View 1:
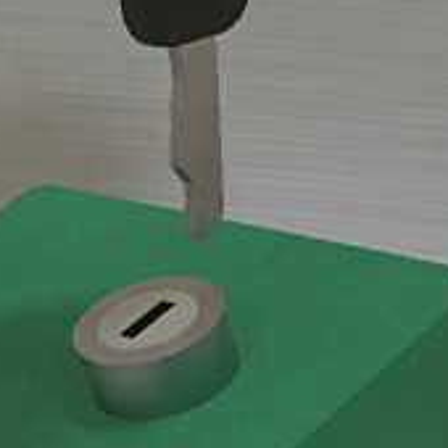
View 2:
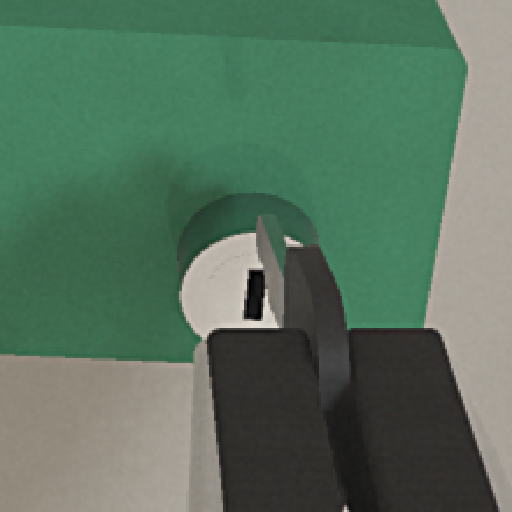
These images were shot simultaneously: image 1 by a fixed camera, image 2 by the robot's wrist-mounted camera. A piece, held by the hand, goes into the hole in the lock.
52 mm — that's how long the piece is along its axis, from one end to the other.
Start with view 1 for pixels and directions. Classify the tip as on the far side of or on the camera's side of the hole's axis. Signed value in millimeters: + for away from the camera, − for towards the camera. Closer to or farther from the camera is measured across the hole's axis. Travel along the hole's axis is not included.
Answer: 9.2
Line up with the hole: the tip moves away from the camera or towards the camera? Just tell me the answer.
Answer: towards
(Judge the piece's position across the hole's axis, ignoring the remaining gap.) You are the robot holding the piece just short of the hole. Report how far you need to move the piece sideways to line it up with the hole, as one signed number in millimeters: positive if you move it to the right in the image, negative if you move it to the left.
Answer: -10.2 mm
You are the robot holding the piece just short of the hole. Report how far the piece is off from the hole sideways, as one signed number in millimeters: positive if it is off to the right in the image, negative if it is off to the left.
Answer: +10.2 mm
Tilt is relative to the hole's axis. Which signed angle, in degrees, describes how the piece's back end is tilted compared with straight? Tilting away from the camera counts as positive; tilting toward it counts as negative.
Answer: +11°
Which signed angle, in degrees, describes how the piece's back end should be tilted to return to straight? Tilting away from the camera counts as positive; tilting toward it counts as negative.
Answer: -11°
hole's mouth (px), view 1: (147, 319)
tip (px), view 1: (199, 238)
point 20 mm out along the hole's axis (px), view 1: (108, 196)
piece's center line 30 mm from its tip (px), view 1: (189, 26)
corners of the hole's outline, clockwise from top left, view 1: (118, 335), (161, 300), (176, 304), (132, 339)
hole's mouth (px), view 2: (255, 294)
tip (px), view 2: (264, 237)
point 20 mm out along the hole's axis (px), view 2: (271, 397)
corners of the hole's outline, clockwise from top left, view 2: (248, 268), (268, 269), (261, 320), (242, 319)
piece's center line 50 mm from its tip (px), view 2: (330, 418)
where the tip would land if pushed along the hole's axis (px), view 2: (260, 215)
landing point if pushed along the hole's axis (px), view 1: (208, 267)
